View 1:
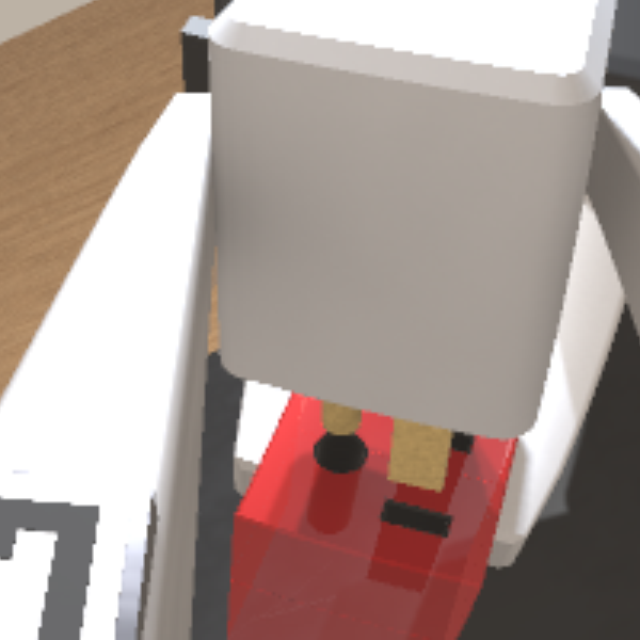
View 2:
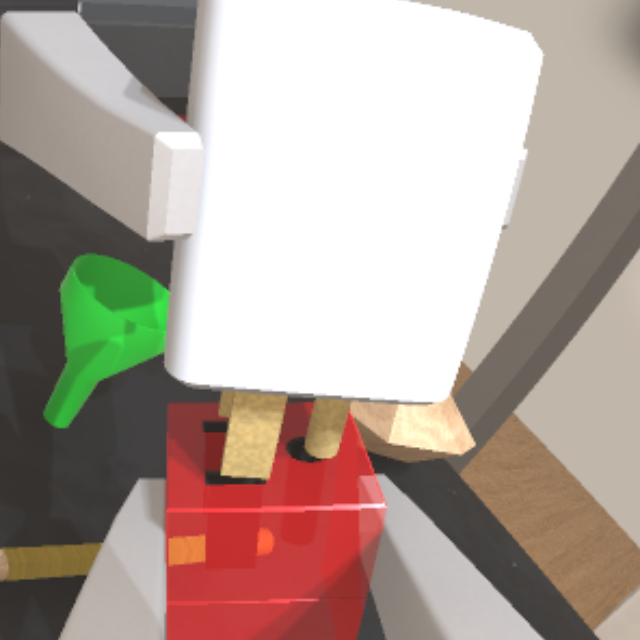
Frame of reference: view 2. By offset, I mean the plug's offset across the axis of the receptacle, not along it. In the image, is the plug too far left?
No
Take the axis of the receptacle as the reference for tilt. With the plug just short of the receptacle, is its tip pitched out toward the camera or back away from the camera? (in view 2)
Back away from the camera
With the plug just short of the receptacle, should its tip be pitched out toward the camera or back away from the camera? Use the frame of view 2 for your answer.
Out toward the camera
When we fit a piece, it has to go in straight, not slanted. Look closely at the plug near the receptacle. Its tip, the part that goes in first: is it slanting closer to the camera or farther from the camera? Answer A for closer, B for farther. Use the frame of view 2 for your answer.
B
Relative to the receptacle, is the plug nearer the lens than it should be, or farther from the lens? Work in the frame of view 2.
Nearer
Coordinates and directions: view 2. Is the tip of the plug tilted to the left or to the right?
The tip is tilted to the left.
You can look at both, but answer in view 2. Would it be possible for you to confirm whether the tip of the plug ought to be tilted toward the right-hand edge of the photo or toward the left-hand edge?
It ought to be tilted toward the right-hand edge.
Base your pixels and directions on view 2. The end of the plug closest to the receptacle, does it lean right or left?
It leans left.
